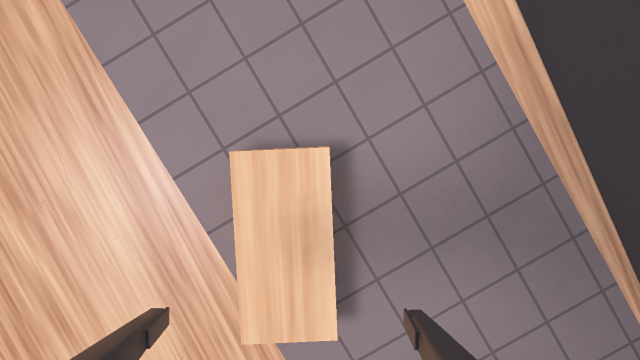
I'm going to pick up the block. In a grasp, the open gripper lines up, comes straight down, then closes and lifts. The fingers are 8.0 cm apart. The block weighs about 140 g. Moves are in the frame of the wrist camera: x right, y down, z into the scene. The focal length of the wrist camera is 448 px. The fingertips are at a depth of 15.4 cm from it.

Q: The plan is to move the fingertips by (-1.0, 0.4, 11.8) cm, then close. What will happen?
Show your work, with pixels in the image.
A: Open fingertips: (219, 263) and (351, 264)
Their height above the table: 1.8 cm
Way in: clear.
The fingers overlap it by 1.8 cm from their tips.
Width at the pads: 5.4 cm
Once gripped, the pads press on it head-on.
Weight: about 140 g
Center of mass: (286, 240), 1.5 cm horizontally from the middle of where it's gripped
The pads can hold that.
Answer: It's held firmly, and lifts cleanly.
